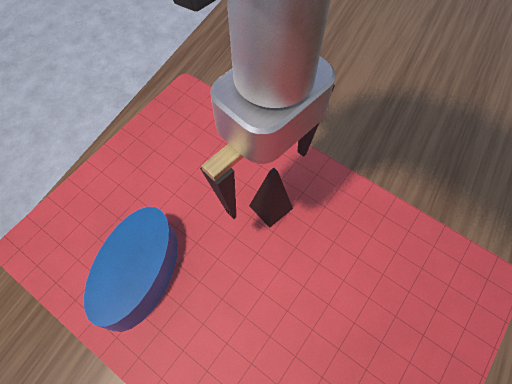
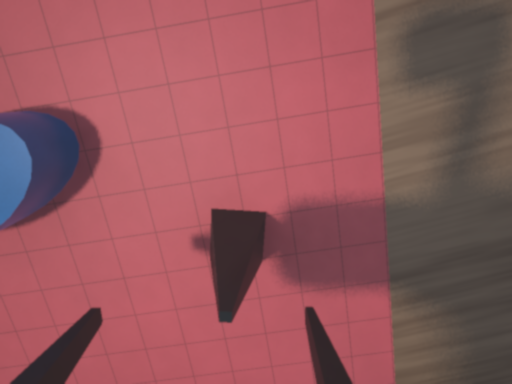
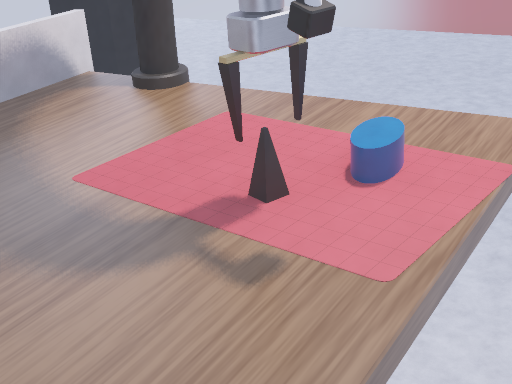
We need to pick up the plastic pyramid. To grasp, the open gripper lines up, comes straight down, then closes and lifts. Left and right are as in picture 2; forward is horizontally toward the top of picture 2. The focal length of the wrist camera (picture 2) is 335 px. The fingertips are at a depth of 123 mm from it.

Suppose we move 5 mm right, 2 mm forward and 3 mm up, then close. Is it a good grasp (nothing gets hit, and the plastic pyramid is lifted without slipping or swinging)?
Yes

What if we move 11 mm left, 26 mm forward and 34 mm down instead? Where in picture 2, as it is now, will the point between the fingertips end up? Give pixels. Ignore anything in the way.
[188, 216]

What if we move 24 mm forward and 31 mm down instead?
[211, 221]
